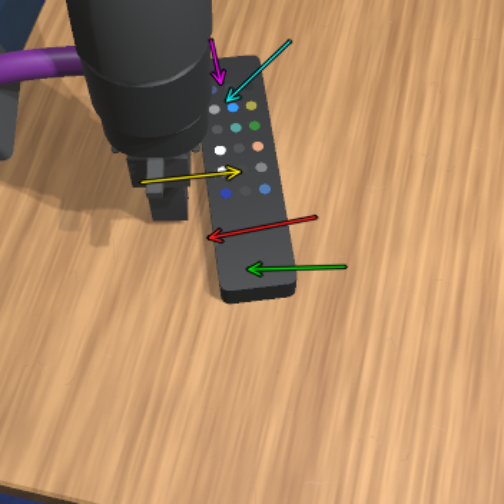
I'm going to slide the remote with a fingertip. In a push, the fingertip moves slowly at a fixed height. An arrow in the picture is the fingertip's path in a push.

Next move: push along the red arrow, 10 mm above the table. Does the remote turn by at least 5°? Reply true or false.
true

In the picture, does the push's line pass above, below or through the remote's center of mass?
Below it

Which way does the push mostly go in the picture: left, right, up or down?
left
